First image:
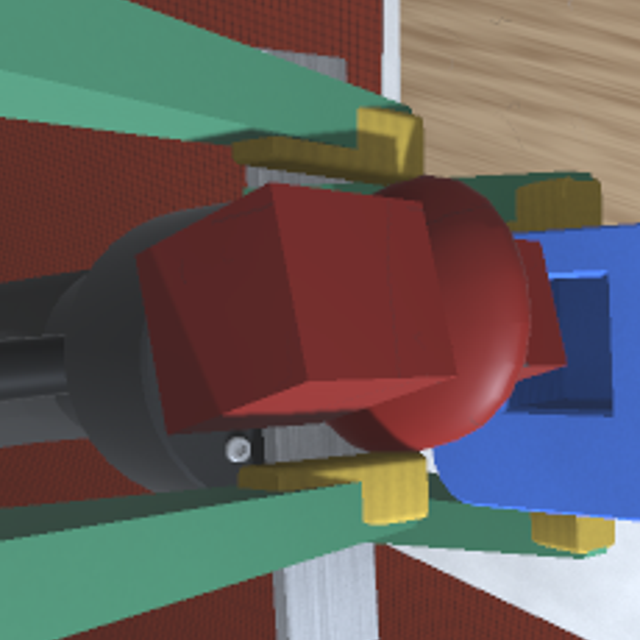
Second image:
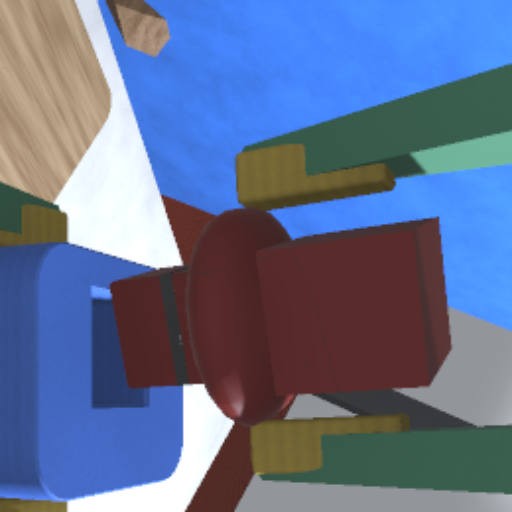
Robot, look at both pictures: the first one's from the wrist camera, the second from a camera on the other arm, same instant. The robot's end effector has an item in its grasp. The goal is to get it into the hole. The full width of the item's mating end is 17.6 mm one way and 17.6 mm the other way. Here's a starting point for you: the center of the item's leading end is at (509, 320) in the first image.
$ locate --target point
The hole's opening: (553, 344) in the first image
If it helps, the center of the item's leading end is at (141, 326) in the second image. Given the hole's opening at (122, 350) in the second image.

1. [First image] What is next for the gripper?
Swing the item's tail end 3° toward the bottom of the picture, pivoting on its tip. Turn it 15° clockwise, as seen from its tail end. Shift the item 0.39 cm toward the bottom of the picture and 0.30 cm to the near side. Then slide it straight in.
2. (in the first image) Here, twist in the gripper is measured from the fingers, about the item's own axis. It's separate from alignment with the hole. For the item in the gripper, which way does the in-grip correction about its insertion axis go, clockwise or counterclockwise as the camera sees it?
clockwise
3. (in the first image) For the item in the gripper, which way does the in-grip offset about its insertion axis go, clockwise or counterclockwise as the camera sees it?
counterclockwise
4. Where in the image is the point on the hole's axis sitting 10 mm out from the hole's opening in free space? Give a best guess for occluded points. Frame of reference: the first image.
(508, 348)
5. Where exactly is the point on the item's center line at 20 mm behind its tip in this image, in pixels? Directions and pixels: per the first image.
(407, 318)
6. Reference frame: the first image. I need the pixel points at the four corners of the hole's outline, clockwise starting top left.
(500, 280), (603, 276), (609, 411), (506, 407)
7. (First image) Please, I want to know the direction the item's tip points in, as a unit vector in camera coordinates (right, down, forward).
[0.58, -0.03, 0.82]
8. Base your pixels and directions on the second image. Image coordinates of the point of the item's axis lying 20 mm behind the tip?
(251, 314)
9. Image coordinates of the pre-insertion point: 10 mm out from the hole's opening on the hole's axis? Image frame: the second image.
(172, 348)
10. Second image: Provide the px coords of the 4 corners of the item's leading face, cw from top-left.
(109, 284), (154, 271), (170, 363), (127, 385)
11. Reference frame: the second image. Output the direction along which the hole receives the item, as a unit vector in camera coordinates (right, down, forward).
[-0.91, 0.00, 0.42]
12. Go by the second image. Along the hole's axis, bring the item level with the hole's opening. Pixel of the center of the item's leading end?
(112, 327)
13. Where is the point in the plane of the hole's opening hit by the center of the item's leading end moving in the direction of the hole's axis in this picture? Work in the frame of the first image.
(534, 318)
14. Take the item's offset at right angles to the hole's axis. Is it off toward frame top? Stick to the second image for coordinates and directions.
Yes
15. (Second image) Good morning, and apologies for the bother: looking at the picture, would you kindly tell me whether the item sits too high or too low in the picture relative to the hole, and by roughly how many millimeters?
Too high, by 4.0 mm
